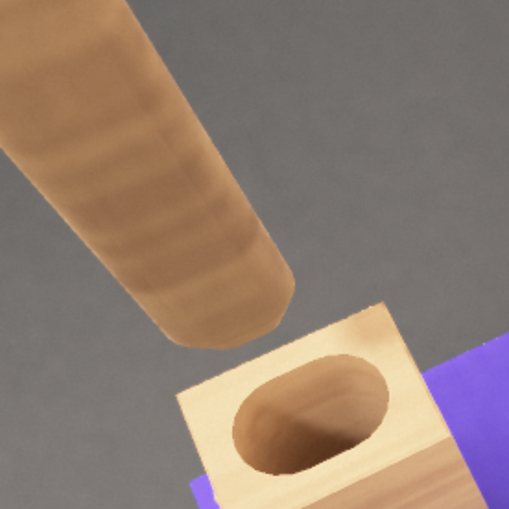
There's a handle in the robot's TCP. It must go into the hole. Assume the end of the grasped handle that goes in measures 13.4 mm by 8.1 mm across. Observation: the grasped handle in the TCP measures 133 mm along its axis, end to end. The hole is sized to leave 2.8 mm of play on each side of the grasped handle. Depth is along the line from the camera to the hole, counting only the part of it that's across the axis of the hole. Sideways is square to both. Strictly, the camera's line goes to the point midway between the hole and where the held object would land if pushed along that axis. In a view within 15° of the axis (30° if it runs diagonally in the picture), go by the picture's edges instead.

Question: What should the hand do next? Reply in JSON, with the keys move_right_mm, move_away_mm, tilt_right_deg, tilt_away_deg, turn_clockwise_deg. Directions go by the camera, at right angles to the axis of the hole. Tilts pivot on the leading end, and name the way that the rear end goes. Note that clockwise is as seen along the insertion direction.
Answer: {"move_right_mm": 0.0, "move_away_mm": 0.0, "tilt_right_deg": 0, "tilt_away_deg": 0, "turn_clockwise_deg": 0}
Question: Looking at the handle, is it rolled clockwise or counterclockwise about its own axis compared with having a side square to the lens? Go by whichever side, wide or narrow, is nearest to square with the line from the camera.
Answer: Clockwise
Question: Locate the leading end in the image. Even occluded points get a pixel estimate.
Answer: [244, 322]
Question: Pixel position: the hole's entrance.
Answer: [311, 413]
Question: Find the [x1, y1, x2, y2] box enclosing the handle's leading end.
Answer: [205, 296, 282, 349]
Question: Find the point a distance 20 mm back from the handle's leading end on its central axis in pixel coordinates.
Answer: [151, 196]
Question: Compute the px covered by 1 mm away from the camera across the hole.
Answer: 7.1
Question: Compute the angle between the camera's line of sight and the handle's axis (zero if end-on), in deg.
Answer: 39
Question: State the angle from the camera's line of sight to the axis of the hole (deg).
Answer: 34
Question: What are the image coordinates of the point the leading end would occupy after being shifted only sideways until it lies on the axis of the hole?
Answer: [244, 322]
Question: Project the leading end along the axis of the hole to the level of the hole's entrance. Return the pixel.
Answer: [311, 413]
